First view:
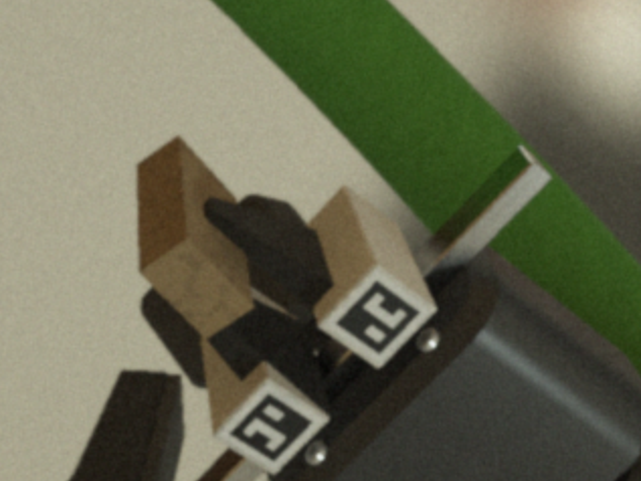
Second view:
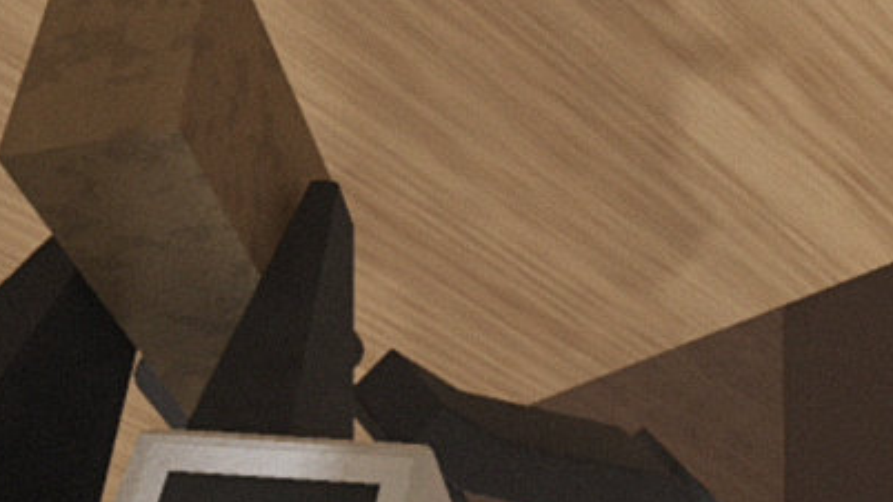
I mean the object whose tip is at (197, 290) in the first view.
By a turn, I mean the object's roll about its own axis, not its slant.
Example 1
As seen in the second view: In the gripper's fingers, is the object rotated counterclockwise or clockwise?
Counterclockwise
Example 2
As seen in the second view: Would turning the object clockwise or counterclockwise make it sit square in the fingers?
Clockwise
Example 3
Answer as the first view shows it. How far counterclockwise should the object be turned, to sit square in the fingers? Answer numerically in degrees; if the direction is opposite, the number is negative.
12
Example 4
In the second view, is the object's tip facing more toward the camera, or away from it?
Away
